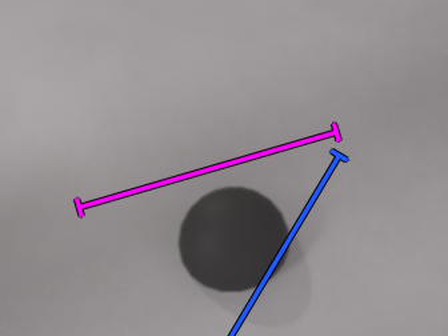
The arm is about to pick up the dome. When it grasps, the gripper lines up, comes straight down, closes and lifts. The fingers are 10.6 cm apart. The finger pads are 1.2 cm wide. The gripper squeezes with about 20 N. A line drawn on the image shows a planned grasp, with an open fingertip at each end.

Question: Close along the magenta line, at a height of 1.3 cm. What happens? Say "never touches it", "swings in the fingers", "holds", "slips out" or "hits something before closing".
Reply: never touches it
